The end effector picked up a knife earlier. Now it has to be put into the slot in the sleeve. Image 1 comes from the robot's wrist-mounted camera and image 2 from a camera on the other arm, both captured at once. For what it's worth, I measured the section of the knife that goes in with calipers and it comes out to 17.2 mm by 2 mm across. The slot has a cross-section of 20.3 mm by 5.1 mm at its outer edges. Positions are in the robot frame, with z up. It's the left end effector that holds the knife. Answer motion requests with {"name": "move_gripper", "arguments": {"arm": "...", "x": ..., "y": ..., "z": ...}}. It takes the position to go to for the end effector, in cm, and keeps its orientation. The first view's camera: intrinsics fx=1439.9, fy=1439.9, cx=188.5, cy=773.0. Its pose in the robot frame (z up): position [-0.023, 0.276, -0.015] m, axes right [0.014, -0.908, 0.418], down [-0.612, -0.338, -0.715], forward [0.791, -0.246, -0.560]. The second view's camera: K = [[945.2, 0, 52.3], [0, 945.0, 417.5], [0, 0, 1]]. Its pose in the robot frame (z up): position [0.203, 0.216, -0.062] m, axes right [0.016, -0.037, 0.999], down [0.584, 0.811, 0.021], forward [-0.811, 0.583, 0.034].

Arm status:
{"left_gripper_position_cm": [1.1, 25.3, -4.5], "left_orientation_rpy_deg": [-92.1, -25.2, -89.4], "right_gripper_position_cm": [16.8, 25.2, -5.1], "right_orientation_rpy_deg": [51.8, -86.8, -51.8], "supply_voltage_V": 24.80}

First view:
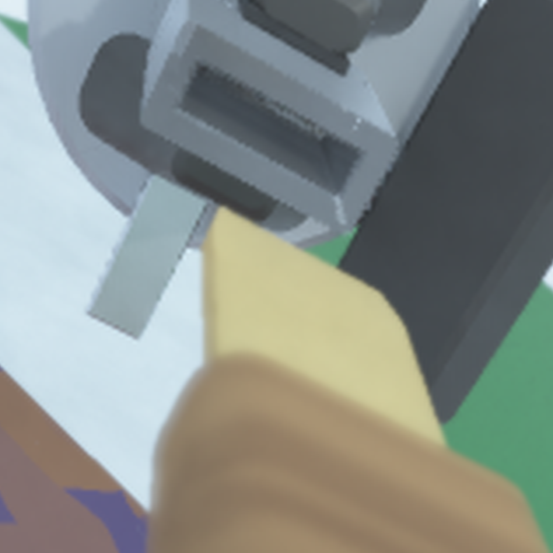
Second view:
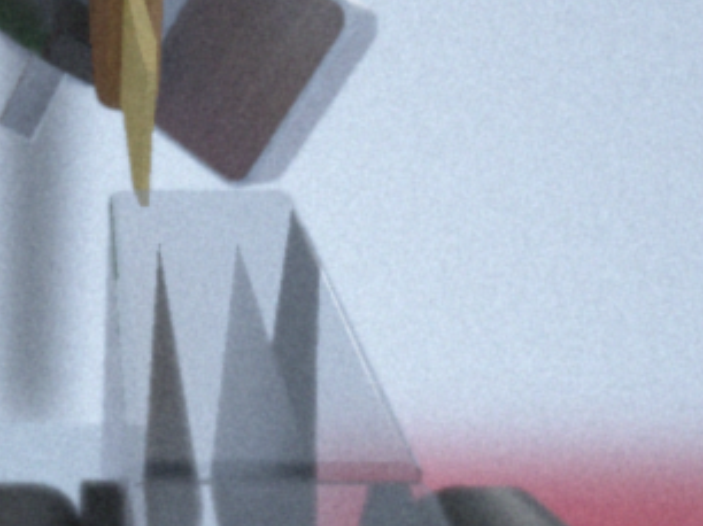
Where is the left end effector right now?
[1.1, 25.3, -4.5]

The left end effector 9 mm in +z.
{"name": "move_gripper", "arguments": {"arm": "left", "x": 1.1, "y": 25.3, "z": -3.6}}
